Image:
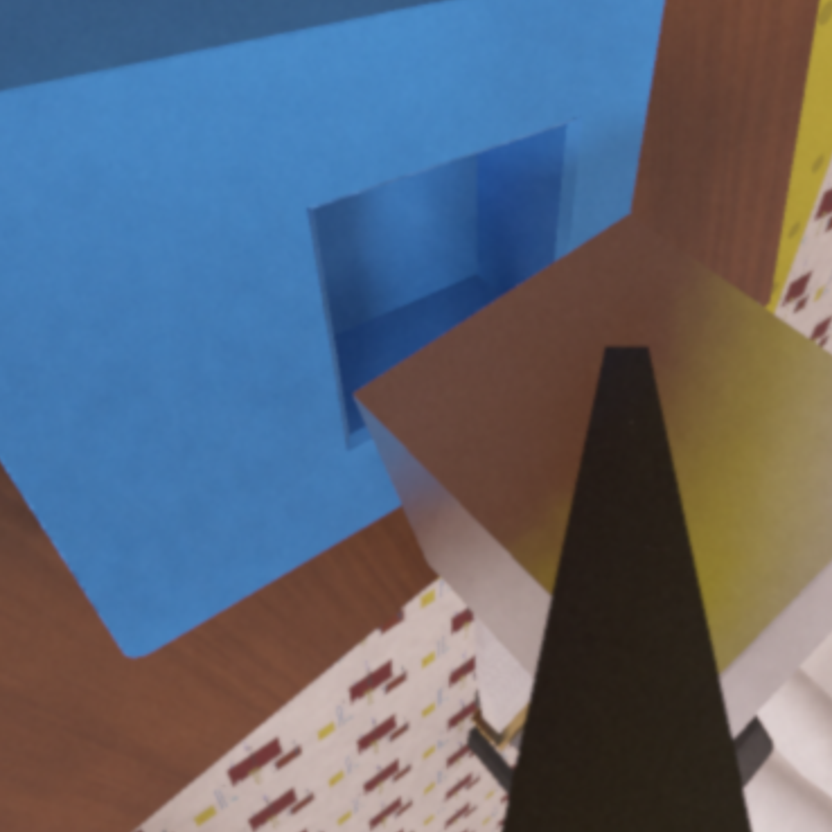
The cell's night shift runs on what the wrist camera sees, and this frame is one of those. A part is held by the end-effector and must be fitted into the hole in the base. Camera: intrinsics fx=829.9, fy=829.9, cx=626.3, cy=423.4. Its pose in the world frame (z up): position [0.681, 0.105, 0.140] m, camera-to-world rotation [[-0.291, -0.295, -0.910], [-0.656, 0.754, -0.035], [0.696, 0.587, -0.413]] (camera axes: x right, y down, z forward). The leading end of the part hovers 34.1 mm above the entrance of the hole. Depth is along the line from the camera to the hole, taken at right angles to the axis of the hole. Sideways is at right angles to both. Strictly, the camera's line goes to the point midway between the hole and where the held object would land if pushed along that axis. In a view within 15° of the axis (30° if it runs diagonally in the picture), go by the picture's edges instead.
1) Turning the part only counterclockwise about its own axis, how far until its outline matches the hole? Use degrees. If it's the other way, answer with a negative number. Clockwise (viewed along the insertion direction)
-11
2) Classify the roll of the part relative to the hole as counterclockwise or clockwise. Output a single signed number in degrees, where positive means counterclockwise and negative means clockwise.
11
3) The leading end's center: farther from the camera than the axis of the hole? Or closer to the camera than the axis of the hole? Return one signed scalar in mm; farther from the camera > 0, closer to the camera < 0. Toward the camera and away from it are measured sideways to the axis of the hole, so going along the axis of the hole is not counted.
-12.6
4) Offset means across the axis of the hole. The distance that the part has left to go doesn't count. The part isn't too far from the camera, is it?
No, it isn't.
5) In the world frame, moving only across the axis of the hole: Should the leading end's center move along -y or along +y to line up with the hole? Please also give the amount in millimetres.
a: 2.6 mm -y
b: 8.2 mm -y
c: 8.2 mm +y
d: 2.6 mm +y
b
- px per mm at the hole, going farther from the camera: 3.3
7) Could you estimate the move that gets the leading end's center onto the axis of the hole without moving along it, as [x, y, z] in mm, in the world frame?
[-12.6, -8.2, 0.0]
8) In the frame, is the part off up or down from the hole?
down
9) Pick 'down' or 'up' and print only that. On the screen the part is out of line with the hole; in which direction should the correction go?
up
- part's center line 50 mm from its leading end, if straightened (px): [751, 607]
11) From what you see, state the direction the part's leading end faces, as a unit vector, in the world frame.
[0.00, 0.00, -1.00]
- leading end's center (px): [519, 400]
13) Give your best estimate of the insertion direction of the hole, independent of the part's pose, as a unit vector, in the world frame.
[0.00, 0.00, -1.00]
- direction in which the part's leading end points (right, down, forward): [-0.70, -0.59, 0.41]
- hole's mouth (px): [461, 288]
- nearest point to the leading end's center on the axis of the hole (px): [578, 388]
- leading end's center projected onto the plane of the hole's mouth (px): [398, 291]
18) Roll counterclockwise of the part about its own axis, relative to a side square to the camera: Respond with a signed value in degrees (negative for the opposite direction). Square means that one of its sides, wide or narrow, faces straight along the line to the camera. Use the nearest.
-22
